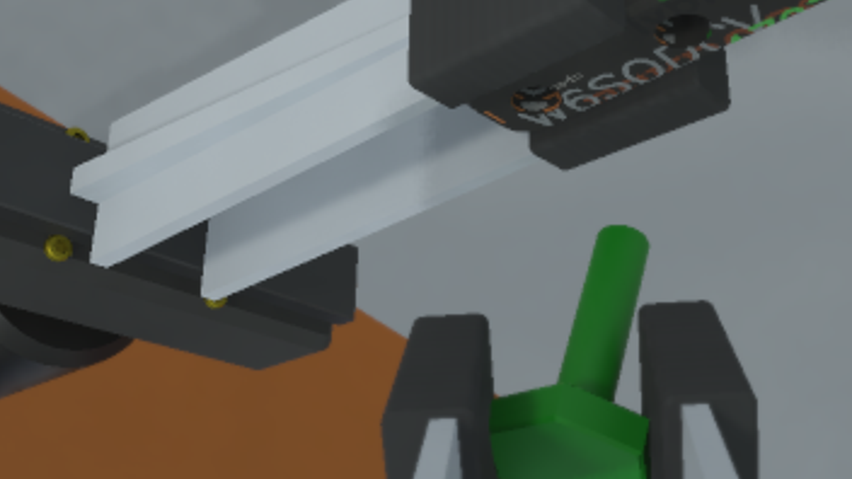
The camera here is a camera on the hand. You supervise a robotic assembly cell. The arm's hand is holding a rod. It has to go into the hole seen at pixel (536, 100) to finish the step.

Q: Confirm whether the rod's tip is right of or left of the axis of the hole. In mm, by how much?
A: Right, 10.8 mm
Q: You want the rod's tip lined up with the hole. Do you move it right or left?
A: Left
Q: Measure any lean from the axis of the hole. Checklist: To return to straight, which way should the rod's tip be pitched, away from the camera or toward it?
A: The tip should be pitched 17° toward the camera.
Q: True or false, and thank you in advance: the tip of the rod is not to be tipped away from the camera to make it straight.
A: True
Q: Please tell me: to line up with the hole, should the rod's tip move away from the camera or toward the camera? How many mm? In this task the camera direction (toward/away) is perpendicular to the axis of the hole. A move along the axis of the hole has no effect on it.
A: Toward, 4.6 mm
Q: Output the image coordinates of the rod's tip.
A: (623, 242)
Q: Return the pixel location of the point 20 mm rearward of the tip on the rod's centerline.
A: (593, 359)
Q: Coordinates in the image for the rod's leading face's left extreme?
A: (596, 239)
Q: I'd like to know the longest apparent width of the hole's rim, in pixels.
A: 54 px
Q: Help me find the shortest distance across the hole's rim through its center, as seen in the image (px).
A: 28 px
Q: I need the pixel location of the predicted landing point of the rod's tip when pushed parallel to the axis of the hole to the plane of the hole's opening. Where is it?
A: (611, 112)
